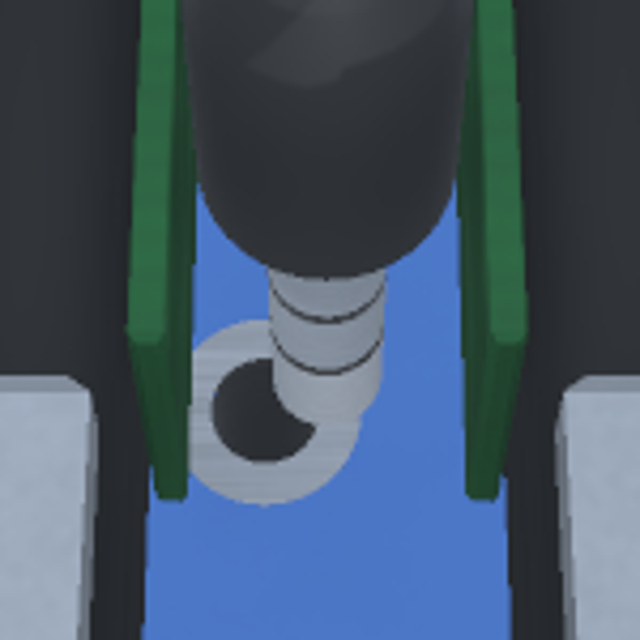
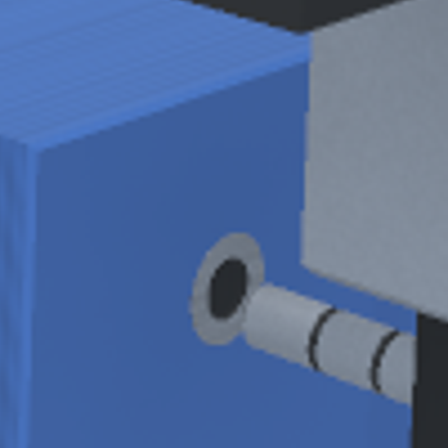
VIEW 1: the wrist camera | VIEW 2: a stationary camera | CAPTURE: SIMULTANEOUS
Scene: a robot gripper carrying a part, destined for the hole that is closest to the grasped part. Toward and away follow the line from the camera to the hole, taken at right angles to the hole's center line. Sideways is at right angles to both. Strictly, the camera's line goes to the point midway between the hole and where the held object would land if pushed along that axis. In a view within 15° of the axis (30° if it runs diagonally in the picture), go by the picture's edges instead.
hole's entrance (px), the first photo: (265, 410)
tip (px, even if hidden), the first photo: (327, 378)
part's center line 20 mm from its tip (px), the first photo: (327, 241)
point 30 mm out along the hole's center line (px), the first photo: (253, 205)
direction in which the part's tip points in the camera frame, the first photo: [0.00, 0.54, 0.84]
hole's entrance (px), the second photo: (227, 289)
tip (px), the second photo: (255, 312)
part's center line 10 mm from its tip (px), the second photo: (336, 342)
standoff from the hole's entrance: 6.5 mm
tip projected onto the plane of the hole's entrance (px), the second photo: (204, 294)
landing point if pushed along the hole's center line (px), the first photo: (327, 417)
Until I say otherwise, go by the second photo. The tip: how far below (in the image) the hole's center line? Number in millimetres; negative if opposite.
+1.3
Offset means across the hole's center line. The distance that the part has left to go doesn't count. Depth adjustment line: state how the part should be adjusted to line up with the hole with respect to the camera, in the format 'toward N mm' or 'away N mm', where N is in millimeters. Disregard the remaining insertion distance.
away 3.6 mm
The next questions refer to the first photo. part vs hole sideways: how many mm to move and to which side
3.7 mm, left
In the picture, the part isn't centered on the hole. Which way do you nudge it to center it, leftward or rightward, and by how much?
Leftward, 3.7 mm
